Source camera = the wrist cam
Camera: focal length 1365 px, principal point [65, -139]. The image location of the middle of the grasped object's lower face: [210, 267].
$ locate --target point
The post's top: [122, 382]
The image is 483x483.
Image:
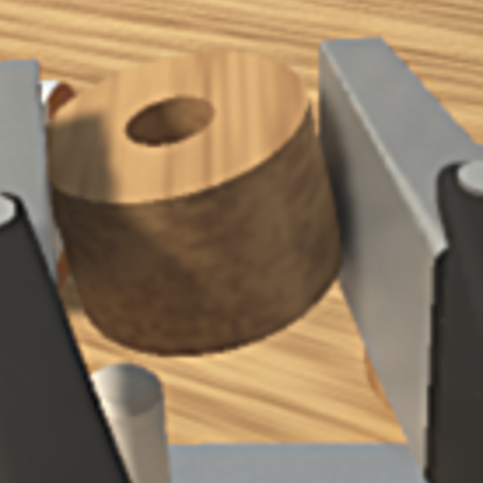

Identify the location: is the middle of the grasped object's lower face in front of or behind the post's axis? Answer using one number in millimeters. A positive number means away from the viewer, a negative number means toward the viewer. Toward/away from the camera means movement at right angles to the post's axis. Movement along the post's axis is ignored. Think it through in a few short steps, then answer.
Bottom at [210, 267], post at [122, 382]
Gap along the axis ≈ 12.0 mm
Pushed straight on, it lands at [218, 372]
Its miss has a component of 3.7 px away from the viewer
Scale that way ≈ 6.77 px/mm
Offset = 3.7 / 6.77 = 0.5 mm
Final answer: 0.5

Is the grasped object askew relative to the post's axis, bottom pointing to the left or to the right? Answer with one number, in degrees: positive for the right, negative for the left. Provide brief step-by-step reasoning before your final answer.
Bottom at [210, 267]
10 mm back along its center line: [185, 178]
If it were straight, that would be at [204, 175]
The difference has a component of 18.5 px to the left
At about 10.74 px/mm, that's 18.5 / 10.74 = 1.7 mm
Its tail end leans asin(1.7 / 10) = 10° that way, so its bottom points to the right
Final answer: 10

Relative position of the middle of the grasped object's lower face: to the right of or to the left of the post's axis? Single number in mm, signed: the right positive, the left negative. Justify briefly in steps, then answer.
Bottom at [210, 267], post at [122, 382]
Gap along the axis ≈ 12.0 mm
Pushed straight on, it lands at [218, 372]
Its miss has a component of 96.6 px to the right
Scale that way ≈ 10.2 px/mm
Offset = 96.6 / 10.2 = 9.5 mm
Final answer: 9.5

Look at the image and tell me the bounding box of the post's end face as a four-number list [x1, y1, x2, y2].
[91, 362, 153, 403]

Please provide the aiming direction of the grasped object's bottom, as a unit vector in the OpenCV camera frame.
[0.26, 0.92, 0.29]
